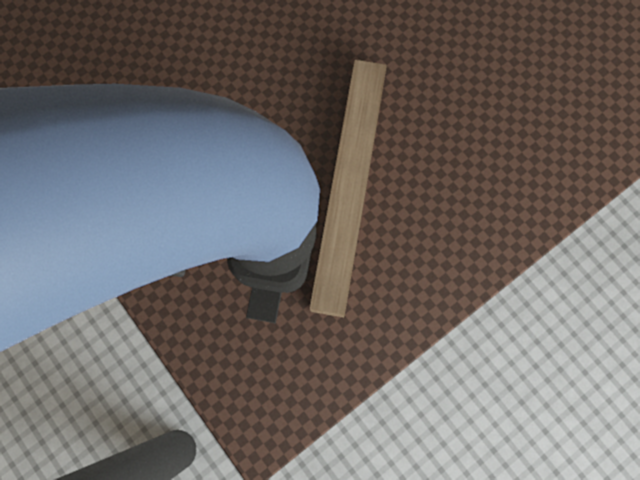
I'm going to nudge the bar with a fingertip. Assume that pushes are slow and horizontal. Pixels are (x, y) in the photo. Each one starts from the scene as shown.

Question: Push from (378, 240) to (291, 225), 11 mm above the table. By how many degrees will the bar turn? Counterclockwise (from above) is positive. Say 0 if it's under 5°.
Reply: -32

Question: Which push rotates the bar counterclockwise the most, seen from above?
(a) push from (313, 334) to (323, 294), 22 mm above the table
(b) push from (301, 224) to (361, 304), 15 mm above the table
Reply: (b)

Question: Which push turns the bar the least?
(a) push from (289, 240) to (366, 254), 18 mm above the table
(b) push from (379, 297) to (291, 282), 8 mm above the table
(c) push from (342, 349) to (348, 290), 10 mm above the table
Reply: (c)

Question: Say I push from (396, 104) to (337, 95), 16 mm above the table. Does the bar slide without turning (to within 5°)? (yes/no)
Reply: no

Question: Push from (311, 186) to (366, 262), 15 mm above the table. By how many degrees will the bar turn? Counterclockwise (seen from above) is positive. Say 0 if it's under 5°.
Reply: 20

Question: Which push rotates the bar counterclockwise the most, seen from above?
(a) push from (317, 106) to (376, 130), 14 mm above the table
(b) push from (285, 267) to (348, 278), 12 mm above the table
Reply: (b)
